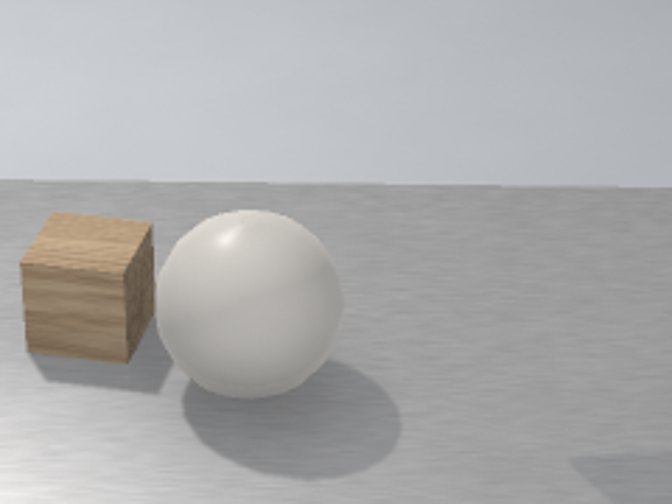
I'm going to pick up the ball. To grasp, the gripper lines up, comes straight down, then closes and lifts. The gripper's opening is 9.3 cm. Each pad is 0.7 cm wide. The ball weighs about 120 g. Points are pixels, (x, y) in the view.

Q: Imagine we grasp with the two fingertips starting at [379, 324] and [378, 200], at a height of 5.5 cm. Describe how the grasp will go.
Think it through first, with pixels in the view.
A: Way in: clear.
Between the pads: nothing. They close 1.6 cm to the side of it.
Answer: The fingers miss it, and close on air.
